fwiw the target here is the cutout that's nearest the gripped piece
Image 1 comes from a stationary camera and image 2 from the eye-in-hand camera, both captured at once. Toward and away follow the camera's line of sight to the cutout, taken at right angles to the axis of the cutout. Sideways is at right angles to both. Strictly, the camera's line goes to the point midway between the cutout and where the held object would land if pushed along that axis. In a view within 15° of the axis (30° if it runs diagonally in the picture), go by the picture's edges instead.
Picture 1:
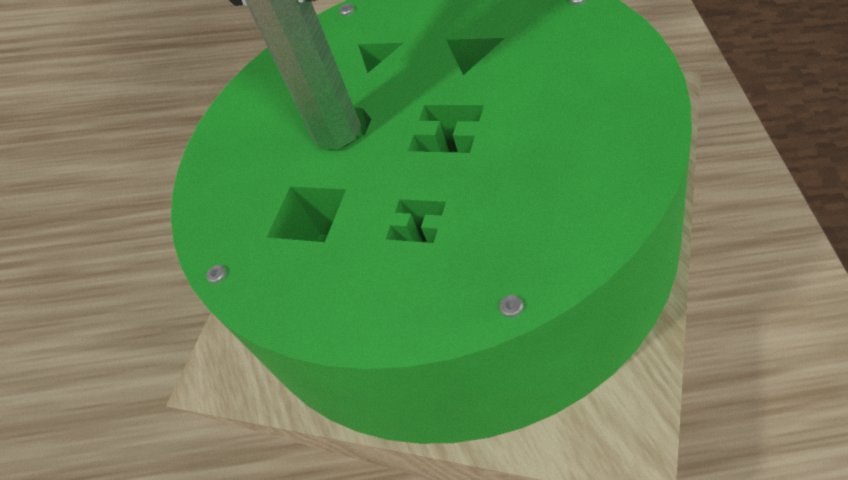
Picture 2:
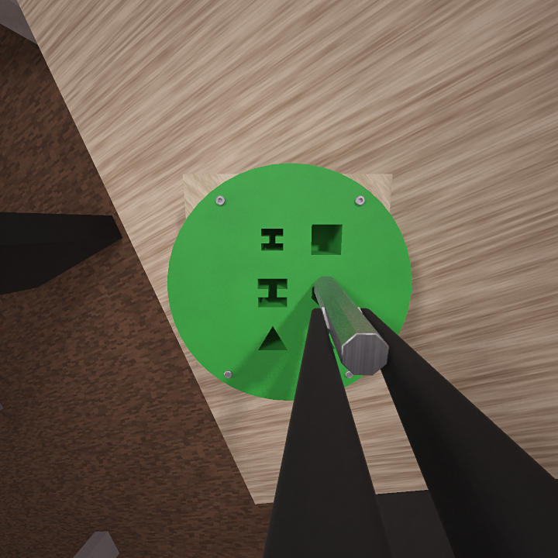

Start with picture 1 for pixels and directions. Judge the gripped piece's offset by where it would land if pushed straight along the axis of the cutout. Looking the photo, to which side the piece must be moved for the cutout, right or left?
Right
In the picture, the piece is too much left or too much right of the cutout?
Too much left
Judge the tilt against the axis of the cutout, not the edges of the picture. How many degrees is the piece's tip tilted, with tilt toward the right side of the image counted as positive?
-2°
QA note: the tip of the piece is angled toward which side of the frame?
Left
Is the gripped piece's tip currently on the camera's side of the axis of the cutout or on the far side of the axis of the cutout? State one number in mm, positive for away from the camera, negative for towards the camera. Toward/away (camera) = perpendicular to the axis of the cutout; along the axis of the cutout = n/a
-3.4
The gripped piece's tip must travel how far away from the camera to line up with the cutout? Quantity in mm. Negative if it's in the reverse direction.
3.4
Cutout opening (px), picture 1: [344, 126]
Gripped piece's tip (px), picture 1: [336, 132]
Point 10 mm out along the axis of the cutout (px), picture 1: [333, 103]
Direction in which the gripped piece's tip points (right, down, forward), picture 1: [0.21, 0.58, 0.79]
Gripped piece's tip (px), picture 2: [325, 287]
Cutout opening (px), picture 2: [324, 293]
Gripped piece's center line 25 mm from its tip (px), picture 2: [332, 298]
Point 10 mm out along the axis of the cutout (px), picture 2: [327, 297]
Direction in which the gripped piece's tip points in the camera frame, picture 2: [0.03, -0.22, 0.98]
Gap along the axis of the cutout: 2.0 mm
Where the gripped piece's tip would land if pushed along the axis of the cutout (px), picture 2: [325, 286]
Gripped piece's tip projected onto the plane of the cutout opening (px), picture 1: [339, 136]
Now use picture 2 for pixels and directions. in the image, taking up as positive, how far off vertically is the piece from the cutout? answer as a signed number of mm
+4.4 mm
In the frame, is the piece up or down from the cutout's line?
It's up from the line in the frame.
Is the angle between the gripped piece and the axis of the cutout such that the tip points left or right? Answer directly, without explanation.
Right
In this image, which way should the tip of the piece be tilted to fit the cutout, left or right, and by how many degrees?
Left, 2 degrees
